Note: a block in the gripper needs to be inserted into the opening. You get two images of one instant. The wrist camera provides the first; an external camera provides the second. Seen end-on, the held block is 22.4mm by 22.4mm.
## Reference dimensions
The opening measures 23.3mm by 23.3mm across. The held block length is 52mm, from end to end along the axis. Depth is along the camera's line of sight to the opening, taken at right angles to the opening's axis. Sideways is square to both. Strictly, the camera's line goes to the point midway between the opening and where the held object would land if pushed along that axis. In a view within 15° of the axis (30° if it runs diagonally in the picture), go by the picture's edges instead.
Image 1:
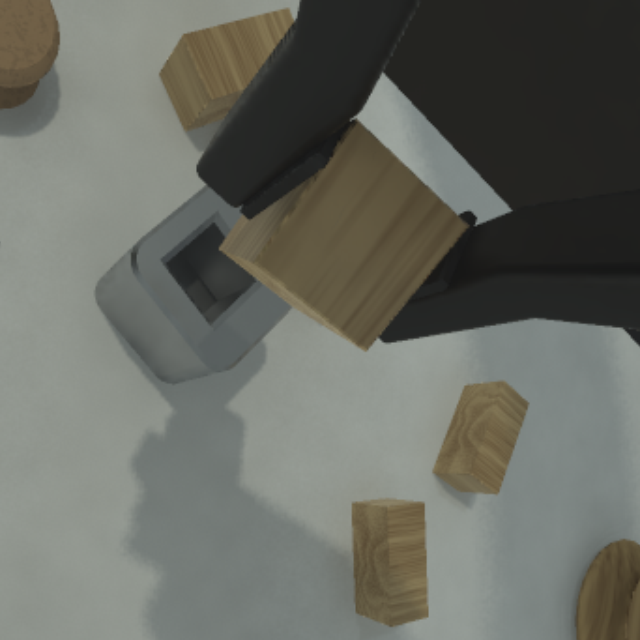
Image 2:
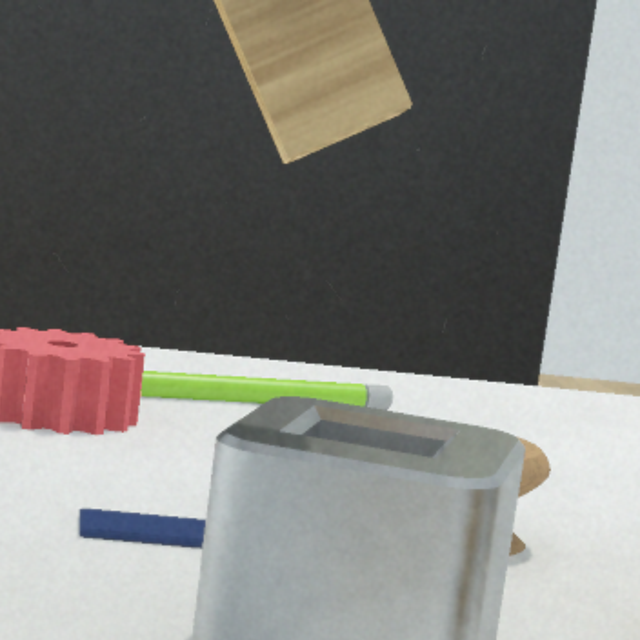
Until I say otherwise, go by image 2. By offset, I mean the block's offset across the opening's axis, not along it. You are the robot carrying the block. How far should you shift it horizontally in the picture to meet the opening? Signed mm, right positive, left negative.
+11.2 mm
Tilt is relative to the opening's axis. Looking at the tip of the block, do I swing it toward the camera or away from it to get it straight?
Away
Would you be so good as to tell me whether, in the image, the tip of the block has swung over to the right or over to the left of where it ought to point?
It has swung 31° over to the right.
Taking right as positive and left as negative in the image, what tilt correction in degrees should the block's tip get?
-31°
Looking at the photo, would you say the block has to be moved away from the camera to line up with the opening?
No
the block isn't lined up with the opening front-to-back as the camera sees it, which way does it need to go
forward, toward the camera
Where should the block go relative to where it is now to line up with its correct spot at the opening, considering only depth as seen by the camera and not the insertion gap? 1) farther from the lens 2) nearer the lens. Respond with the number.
2
